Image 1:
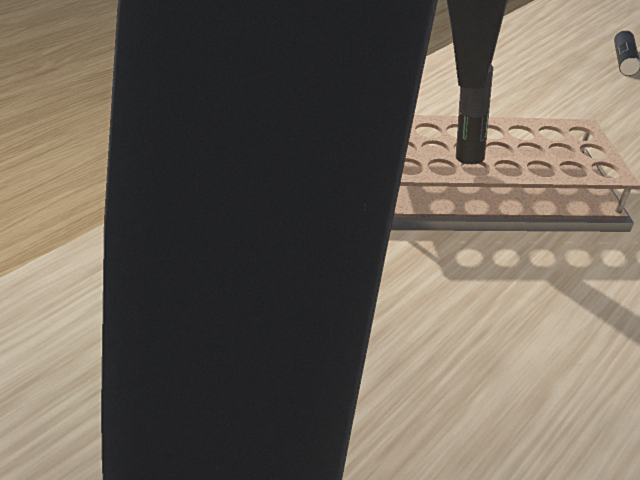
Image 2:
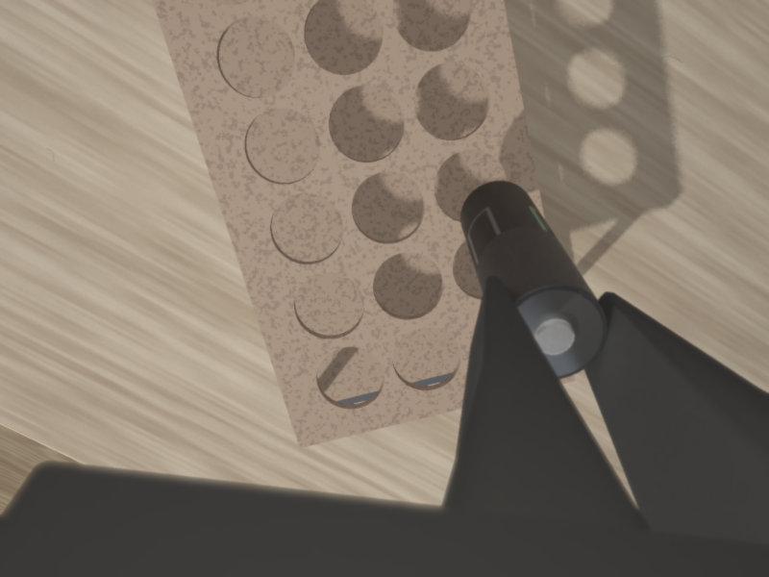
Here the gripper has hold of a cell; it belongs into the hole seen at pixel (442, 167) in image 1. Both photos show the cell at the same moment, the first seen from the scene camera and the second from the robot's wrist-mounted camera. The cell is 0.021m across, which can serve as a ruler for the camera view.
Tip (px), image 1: (470, 157)
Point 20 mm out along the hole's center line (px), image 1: (447, 143)
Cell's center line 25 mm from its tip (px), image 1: (472, 126)
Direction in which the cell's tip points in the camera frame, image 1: [0.05, 0.80, 0.60]
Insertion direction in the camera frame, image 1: [-0.08, 0.77, 0.64]
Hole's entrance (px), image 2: (487, 266)
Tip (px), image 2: (496, 216)
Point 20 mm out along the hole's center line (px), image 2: (500, 285)
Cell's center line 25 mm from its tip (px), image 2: (512, 248)
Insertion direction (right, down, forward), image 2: [-0.03, -0.29, 0.96]
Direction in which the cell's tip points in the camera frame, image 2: [0.00, -0.42, 0.91]
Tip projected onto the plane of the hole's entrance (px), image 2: (489, 208)
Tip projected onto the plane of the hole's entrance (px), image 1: (466, 170)

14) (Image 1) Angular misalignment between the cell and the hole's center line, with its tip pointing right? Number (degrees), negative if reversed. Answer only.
8

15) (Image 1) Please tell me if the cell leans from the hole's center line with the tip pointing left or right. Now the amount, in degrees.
Right, 8°

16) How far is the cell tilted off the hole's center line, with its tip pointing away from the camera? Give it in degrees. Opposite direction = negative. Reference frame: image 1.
-1

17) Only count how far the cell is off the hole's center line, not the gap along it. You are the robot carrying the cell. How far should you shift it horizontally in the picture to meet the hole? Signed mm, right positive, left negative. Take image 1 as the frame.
-17.9 mm

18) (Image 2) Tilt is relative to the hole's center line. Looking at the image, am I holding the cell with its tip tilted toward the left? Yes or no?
No
